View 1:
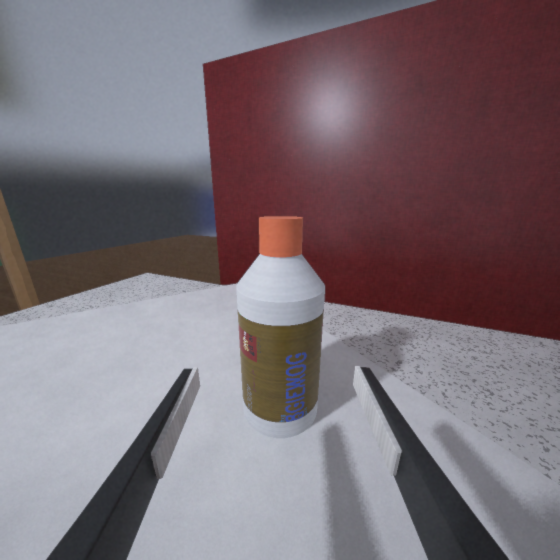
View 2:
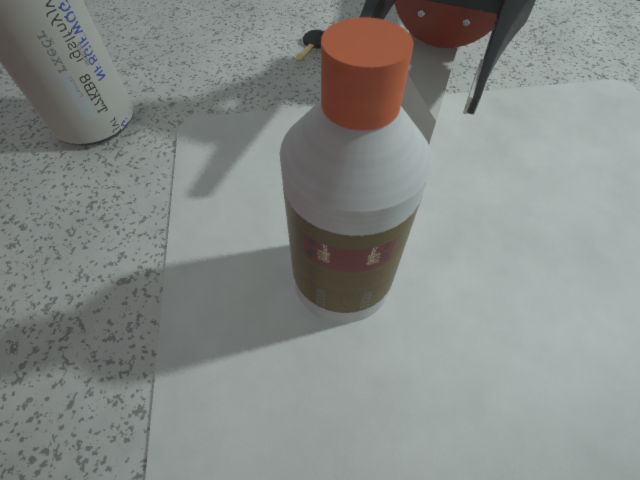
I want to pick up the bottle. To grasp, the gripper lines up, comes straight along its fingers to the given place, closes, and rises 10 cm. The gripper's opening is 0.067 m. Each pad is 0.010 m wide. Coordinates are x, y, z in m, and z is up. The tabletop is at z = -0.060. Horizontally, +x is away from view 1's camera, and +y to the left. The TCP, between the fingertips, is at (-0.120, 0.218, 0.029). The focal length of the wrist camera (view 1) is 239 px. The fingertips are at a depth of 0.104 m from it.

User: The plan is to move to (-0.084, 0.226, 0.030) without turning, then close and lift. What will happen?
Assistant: The fingers miss it, and close on air.

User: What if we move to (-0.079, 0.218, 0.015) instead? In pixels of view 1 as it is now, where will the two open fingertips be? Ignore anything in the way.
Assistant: (223, 349) and (332, 348)

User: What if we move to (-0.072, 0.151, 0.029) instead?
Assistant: (332, 322) and (439, 322)
